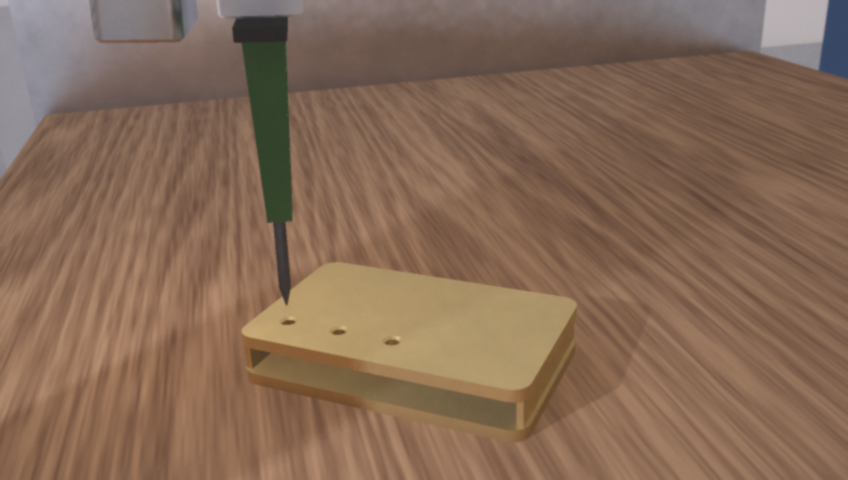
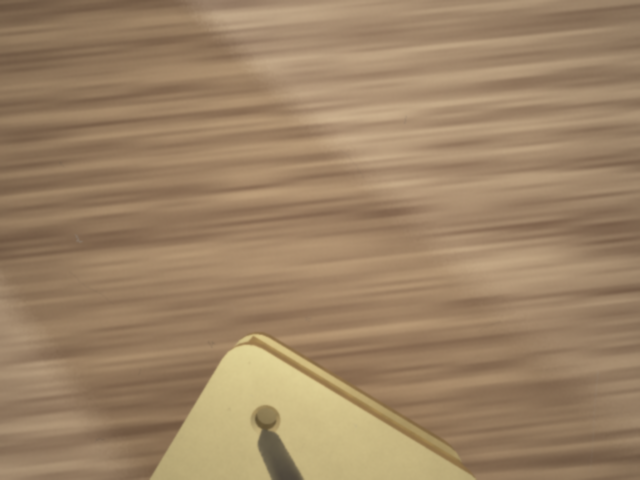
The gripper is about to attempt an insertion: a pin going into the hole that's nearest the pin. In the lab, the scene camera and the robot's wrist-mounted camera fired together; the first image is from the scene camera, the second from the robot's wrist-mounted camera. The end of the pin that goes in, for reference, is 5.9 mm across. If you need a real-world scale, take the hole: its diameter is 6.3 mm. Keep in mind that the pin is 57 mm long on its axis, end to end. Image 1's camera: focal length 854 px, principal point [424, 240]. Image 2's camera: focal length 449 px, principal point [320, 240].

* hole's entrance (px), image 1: [288, 320]
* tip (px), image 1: [286, 305]
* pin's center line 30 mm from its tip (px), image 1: [280, 241]
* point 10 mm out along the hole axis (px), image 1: [286, 301]
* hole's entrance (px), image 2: [265, 420]
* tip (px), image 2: [262, 430]
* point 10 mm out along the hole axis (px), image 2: [261, 433]
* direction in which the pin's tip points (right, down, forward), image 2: [-0.30, 0.05, 0.95]
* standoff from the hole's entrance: 8 mm
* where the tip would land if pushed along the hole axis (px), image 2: [265, 420]
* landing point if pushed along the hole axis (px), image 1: [288, 320]
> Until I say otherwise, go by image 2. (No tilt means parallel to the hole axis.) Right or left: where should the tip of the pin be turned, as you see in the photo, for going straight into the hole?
right
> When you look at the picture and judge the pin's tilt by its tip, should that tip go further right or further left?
The tip should go further right.
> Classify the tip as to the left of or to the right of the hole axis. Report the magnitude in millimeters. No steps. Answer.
0 mm
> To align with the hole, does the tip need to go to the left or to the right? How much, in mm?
0 mm
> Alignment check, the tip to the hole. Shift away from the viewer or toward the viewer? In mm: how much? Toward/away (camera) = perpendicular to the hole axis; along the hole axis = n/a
0 mm
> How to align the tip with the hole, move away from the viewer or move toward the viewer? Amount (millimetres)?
0 mm
